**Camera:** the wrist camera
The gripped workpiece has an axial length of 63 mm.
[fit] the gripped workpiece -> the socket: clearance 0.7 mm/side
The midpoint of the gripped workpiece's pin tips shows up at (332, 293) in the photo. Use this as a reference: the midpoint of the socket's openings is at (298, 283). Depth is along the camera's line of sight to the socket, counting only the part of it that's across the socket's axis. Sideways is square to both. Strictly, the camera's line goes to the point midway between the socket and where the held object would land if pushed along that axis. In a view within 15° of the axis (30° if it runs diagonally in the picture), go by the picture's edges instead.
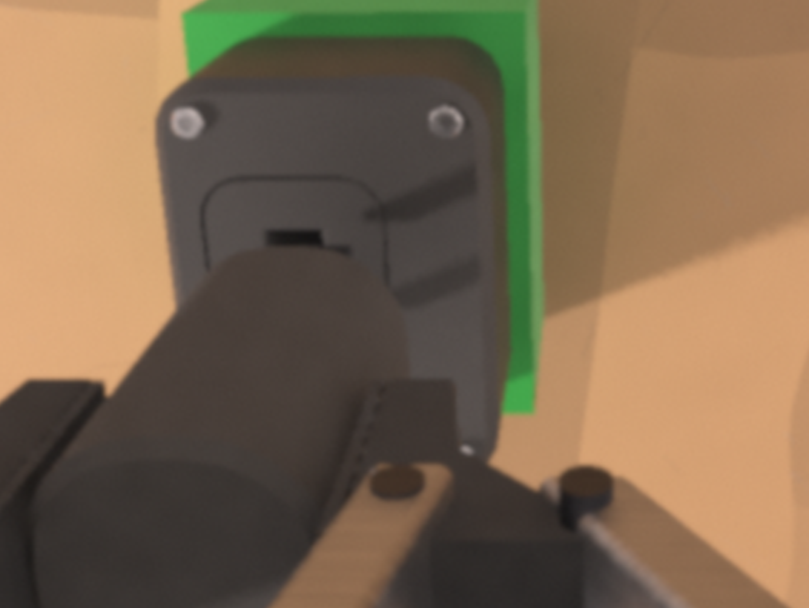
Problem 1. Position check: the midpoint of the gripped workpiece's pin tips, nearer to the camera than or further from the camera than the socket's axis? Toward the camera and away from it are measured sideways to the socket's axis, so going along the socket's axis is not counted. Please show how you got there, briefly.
Tip at (332, 293), socket at (298, 283)
Gap along the axis ≈ 3.5 mm
Pushed straight in, it lands at (337, 282)
Its miss has a component of 18.7 px nearer to the camera
Scale that way ≈ 6.66 px/mm
Offset = 18.7 / 6.66 = 2.8 mm
=> Nearer
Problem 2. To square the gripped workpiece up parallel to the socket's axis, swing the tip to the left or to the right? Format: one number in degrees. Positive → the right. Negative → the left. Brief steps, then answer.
Tip at (332, 293)
50 mm back along its center line: (223, 509)
If it were straight, that would be at (223, 509)
The difference has a component of 0.0 px to the right
At about 10.66 px/mm, that's 0.0 / 10.66 = 0.0 mm
Its tail end leans asin(0.0 / 50) = 0° that way
=> 0
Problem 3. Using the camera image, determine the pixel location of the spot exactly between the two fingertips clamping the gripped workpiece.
(246, 447)
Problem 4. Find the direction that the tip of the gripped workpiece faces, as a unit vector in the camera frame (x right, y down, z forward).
[0.02, -0.32, 0.95]
